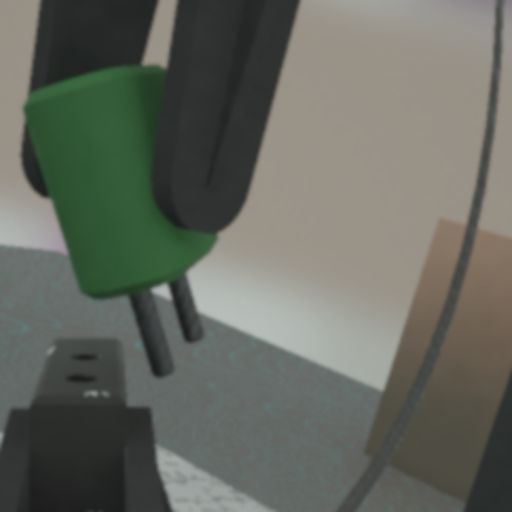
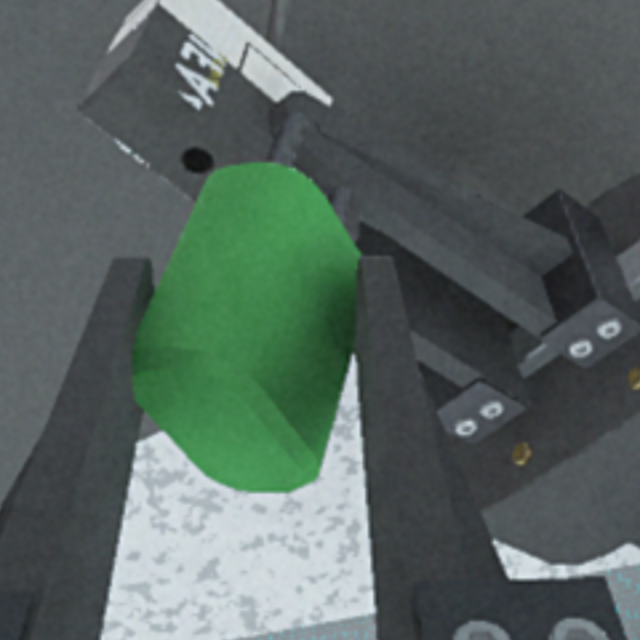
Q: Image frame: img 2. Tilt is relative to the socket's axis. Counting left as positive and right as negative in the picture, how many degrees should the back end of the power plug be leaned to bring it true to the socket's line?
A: -7°

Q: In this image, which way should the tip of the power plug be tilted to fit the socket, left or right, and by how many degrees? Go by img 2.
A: Left, 7 degrees

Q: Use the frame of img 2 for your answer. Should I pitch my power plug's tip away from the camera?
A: Yes.

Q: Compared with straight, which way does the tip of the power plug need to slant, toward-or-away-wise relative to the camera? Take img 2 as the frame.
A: Away from the camera

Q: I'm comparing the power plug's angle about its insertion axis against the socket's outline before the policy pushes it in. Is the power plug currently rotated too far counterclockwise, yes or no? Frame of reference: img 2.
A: No.

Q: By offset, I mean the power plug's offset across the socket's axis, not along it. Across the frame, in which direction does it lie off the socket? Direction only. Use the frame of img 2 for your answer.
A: right

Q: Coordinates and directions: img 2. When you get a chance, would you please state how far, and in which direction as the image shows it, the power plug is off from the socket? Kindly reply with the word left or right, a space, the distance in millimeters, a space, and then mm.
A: right 13 mm

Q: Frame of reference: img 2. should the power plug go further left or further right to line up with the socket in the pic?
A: further left

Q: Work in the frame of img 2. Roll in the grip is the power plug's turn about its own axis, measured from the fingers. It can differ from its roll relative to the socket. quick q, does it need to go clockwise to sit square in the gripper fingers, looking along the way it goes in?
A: yes

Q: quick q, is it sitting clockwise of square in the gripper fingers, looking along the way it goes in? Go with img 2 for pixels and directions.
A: no

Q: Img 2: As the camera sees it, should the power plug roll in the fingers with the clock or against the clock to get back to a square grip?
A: with the clock

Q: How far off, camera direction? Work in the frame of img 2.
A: 14 mm too close to the camera.
